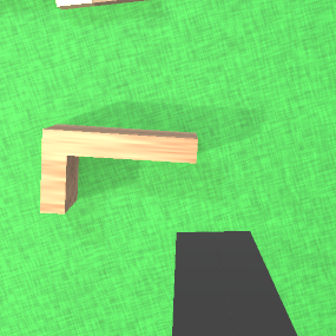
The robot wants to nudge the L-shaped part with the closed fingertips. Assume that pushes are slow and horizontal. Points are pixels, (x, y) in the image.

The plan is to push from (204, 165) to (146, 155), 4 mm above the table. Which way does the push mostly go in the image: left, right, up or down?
left

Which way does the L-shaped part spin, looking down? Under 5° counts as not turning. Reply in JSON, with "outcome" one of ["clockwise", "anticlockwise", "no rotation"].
{"outcome": "no rotation"}
